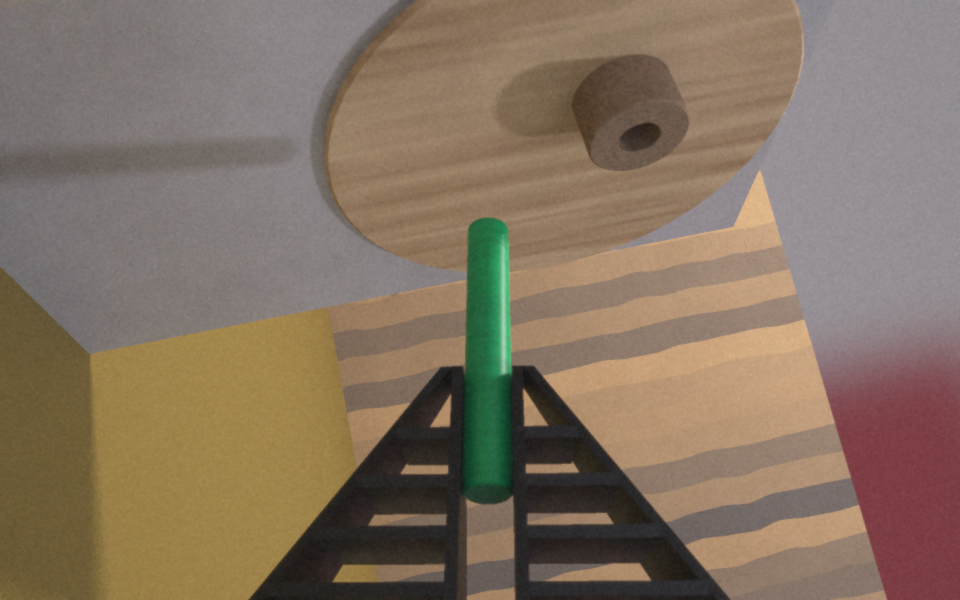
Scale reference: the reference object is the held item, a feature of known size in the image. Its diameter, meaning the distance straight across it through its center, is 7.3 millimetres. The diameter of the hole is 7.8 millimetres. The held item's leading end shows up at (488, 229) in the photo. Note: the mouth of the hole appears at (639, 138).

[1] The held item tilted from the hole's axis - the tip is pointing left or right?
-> right
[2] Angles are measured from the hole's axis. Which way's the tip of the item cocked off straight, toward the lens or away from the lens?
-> Away
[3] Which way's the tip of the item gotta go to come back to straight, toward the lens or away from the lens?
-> Toward
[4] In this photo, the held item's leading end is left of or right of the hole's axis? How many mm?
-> left, 31.1 mm
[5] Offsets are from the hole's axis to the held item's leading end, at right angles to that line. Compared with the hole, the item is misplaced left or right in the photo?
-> Left
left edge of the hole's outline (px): (619, 145)
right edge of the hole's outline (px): (660, 131)
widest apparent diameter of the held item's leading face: 40 px
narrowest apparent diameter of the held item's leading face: 28 px
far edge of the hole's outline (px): (641, 150)
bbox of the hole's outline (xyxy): [619, 123, 660, 152]
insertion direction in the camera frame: [-0.21, -0.85, 0.48]
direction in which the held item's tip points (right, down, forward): [0.01, -0.79, 0.62]
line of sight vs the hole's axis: 54.4°
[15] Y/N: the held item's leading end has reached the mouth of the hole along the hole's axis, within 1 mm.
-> no
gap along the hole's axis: 10.1 mm
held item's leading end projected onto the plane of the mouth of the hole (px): (476, 185)
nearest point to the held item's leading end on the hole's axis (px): (657, 181)
